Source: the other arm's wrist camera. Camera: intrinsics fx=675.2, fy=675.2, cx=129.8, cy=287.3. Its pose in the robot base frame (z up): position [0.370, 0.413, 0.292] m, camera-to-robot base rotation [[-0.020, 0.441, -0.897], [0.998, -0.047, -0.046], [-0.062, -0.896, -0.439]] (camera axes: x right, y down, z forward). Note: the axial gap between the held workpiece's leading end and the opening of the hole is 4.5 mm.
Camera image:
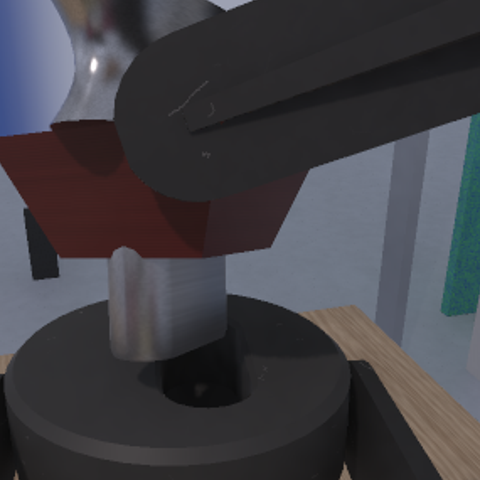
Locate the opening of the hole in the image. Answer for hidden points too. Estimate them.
(202, 353)
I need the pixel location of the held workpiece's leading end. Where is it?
(172, 344)
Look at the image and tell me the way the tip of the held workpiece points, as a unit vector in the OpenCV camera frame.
[0.03, 0.99, 0.10]
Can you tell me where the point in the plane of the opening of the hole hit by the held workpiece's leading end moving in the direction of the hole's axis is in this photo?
(173, 368)
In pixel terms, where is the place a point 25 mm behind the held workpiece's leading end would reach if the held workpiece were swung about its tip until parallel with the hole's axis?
(166, 194)
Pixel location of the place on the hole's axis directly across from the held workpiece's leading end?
(201, 330)
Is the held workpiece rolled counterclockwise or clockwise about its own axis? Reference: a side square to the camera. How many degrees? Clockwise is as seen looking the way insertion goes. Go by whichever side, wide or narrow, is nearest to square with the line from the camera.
28° clockwise
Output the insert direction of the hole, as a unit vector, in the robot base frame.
[0.07, 0.00, -1.00]
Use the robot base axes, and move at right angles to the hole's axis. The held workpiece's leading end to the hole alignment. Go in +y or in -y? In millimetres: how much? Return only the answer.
5 mm +y
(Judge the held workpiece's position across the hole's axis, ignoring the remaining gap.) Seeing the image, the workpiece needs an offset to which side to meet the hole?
The right
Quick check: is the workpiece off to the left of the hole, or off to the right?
It's off to the left.
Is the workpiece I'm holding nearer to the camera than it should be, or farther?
It's nearer than it should be.
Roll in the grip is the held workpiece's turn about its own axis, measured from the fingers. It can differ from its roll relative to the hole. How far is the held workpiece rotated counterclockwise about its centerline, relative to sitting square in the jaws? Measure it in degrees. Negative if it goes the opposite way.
-29
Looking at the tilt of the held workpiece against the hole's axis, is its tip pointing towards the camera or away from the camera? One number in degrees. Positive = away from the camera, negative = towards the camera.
-16
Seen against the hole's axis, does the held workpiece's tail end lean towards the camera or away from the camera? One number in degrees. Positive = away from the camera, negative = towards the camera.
16
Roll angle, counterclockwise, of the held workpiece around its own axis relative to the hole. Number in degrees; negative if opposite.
-29
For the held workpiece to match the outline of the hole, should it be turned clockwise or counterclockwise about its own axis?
counterclockwise
